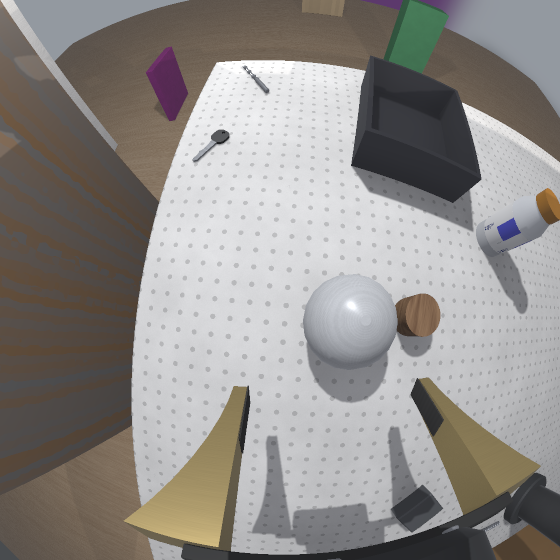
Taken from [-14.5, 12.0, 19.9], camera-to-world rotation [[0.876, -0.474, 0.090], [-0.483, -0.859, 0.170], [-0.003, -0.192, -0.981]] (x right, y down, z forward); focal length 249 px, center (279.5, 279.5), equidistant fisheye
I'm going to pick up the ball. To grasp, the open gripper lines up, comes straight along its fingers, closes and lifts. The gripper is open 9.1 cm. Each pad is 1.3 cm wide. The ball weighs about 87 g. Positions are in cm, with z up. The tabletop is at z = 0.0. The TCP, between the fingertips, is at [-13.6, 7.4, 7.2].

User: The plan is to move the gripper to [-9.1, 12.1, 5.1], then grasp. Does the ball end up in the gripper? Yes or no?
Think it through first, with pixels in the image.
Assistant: Open fingertips: [282, 283] and [417, 284]
Their height above the table: 5.1 cm
Way in: clear.
The fingers overlap it by 1.9 cm from their tips.
They meet a corner or a slope.
That's too steep for friction to hold.
Answer: No

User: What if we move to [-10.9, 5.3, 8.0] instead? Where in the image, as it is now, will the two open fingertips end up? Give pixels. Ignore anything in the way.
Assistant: [317, 408] and [464, 387]

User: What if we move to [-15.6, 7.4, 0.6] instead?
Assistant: [238, 383] and [353, 383]

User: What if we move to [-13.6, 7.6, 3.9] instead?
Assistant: [254, 378] and [389, 374]

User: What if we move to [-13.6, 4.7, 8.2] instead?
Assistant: [275, 445] and [438, 426]
